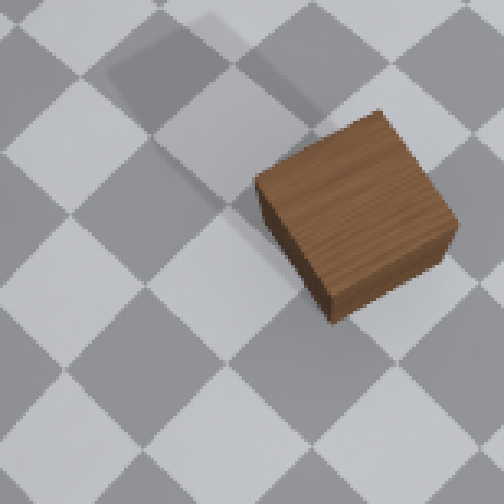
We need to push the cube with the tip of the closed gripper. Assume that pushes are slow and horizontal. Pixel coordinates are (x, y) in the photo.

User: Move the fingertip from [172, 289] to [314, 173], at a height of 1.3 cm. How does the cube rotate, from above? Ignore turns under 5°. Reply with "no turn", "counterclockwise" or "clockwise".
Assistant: clockwise
